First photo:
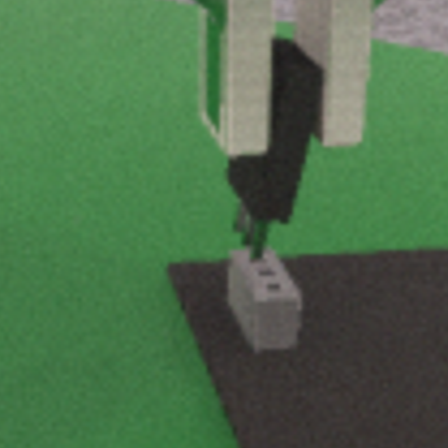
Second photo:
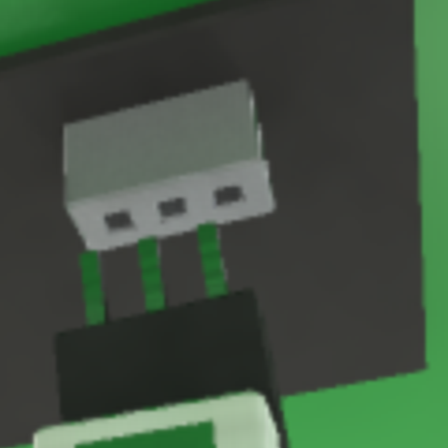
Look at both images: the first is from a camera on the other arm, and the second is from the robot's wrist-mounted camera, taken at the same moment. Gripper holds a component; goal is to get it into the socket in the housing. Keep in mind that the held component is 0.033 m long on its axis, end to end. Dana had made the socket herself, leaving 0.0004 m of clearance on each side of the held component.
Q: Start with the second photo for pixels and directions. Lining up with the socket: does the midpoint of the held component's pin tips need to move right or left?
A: Right
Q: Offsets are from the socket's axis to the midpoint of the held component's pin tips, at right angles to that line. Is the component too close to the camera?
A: Yes.
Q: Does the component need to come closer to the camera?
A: No.
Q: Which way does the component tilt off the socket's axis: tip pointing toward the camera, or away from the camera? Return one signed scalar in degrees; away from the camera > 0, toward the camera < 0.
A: -8
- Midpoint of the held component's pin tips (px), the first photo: (246, 244)
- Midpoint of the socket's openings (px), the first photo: (265, 271)
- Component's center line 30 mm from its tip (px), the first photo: (286, 68)
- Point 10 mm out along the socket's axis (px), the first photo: (270, 217)
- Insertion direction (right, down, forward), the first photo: [-0.09, 0.88, 0.46]
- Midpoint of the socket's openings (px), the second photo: (172, 210)
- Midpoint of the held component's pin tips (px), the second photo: (148, 241)
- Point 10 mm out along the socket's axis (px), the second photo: (183, 302)
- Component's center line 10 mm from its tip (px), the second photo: (163, 350)
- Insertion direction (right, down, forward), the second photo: [-0.06, -0.85, 0.53]
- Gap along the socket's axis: 6 mm
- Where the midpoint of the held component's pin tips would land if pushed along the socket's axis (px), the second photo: (142, 186)
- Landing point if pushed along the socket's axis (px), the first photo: (243, 277)
